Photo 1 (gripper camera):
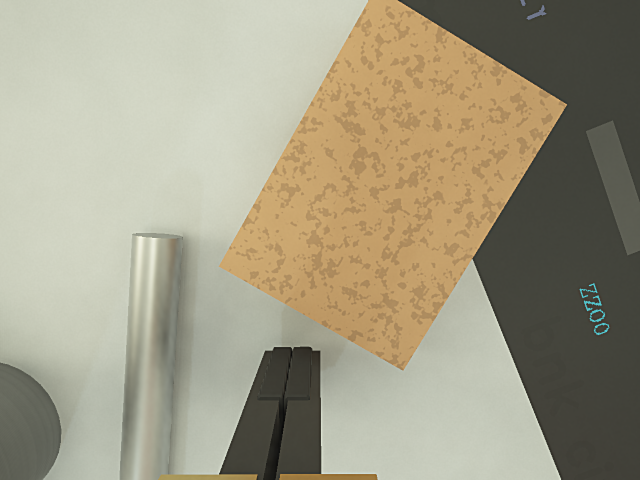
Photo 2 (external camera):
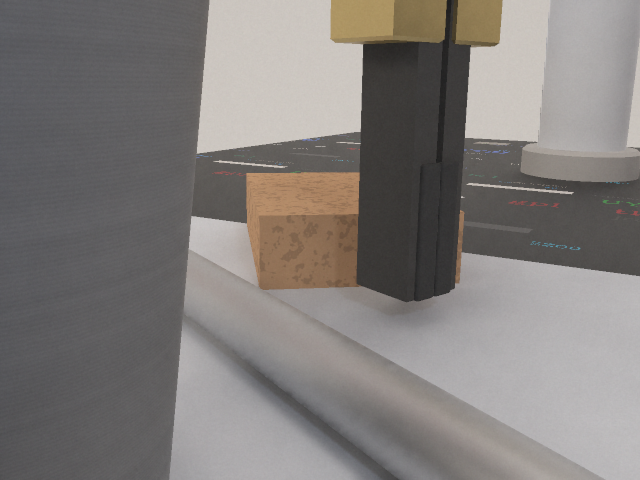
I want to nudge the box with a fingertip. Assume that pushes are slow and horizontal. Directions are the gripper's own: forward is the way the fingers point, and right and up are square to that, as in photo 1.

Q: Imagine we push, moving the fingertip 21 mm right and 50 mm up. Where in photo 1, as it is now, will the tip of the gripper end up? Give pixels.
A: (348, 248)

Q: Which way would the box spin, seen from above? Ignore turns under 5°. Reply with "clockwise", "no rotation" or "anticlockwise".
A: no rotation
